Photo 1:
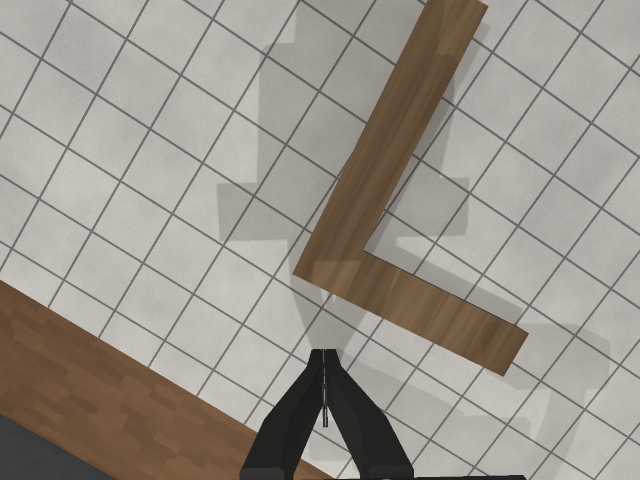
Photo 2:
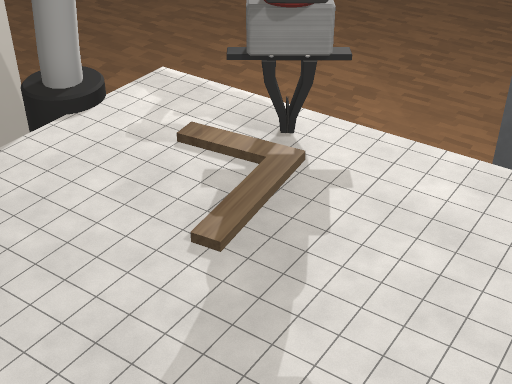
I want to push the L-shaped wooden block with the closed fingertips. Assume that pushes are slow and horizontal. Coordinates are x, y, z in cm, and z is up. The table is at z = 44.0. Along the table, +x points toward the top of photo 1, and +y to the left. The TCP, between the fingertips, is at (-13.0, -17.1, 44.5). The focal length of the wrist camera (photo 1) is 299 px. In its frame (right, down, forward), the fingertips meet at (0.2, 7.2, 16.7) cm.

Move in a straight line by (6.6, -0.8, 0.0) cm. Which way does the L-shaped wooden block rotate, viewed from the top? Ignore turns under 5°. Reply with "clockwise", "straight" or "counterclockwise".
clockwise

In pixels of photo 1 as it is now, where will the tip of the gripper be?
(339, 251)

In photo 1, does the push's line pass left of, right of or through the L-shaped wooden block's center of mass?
Left of it
